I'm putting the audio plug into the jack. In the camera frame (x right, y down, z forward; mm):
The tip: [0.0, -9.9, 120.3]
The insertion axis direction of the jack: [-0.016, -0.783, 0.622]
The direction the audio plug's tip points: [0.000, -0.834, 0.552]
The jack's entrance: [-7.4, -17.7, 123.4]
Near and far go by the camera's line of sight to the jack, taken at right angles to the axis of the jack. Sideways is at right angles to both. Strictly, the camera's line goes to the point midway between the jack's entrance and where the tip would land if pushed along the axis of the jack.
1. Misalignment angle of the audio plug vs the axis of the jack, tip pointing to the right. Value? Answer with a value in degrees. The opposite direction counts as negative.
+1
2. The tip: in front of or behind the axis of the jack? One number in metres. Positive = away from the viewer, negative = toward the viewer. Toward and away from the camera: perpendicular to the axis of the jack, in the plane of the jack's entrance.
+0.0022
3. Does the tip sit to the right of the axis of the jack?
yes
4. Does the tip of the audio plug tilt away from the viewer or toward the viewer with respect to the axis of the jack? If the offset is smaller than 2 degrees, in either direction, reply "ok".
toward
